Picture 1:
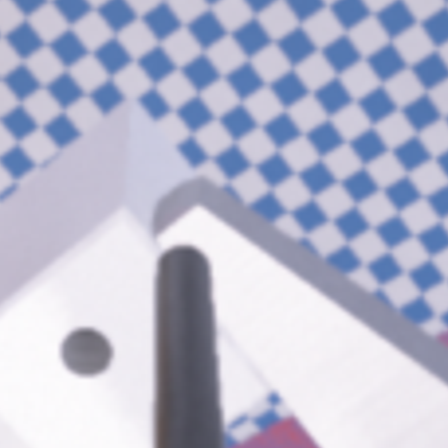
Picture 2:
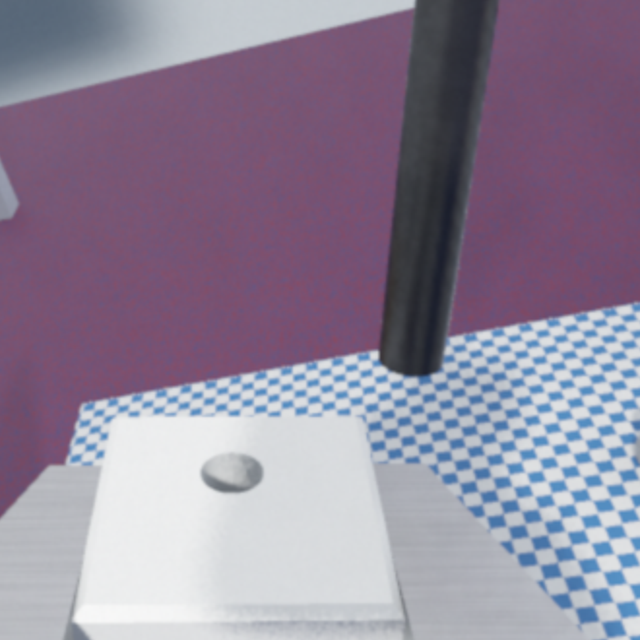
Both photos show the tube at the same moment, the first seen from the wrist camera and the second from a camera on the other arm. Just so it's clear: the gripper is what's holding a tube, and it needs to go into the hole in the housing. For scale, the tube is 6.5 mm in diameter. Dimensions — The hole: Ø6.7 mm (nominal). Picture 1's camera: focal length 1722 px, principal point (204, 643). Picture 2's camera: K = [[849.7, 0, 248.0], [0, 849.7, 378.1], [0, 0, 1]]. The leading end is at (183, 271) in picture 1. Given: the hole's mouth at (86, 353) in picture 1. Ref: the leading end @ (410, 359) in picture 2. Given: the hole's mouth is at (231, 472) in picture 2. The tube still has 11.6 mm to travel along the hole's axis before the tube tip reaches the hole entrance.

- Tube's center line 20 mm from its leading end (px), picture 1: (185, 334)
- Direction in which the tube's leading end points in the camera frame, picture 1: [-0.02, -0.51, 0.86]
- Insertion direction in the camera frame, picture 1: [-0.02, -0.51, 0.86]
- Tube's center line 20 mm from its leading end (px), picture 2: (435, 165)
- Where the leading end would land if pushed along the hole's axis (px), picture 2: (398, 449)
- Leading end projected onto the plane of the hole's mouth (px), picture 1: (182, 240)

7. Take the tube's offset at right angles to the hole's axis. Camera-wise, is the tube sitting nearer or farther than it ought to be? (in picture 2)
farther

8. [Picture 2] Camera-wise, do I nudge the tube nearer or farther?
nearer

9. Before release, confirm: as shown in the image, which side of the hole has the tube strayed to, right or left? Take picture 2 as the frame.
Right

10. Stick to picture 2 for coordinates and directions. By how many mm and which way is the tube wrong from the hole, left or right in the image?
17.5 mm right

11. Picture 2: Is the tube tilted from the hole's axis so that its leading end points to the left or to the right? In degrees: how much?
0 degrees

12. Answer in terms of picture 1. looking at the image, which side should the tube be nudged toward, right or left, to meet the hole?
left

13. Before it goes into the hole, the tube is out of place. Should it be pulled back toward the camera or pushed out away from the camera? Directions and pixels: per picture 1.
Pushed out

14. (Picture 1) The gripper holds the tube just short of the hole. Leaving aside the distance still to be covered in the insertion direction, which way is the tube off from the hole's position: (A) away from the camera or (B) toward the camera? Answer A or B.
B
